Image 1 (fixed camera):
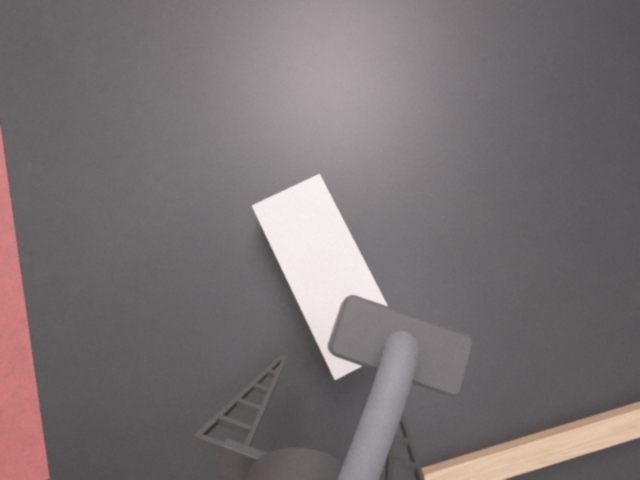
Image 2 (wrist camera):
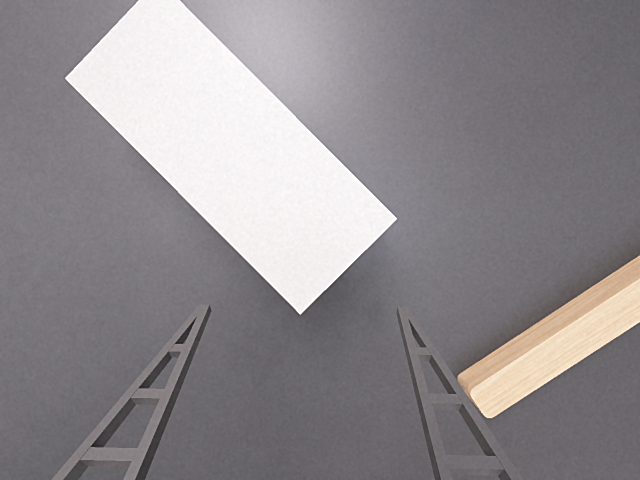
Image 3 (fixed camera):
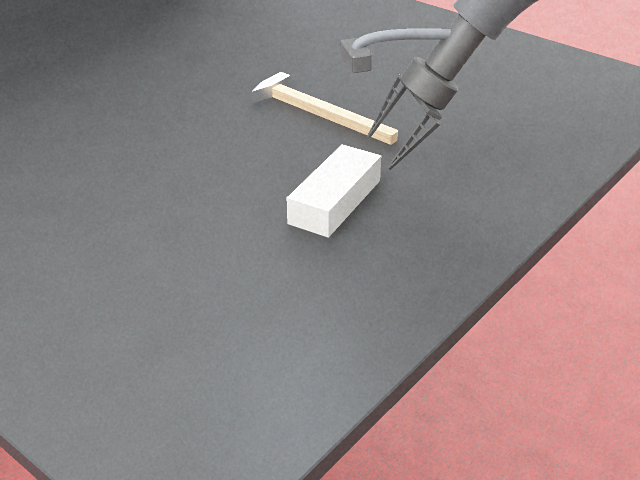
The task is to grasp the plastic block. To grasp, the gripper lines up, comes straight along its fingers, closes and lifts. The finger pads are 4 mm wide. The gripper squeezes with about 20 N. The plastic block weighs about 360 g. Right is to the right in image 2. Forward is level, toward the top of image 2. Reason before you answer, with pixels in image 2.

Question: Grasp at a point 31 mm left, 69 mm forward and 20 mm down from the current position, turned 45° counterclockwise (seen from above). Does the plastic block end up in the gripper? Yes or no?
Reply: Open fingertips: (188, 221) and (303, 105)
Their height above the table: 28 mm
Way in: clear.
The fingers overlap it by 19 mm from their tips.
Width at the pads: 61 mm
Once gripped, the pads press on it head-on.
Weight: about 360 g
Center of mass: (242, 159)
The pads can hold that.
Answer: Yes
